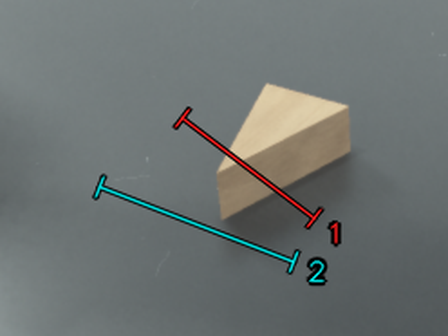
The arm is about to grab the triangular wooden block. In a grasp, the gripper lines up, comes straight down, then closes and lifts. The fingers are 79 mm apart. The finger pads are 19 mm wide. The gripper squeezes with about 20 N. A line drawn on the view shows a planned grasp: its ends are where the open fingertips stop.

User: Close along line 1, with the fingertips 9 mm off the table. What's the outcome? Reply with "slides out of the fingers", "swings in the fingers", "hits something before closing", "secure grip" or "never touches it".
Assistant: secure grip
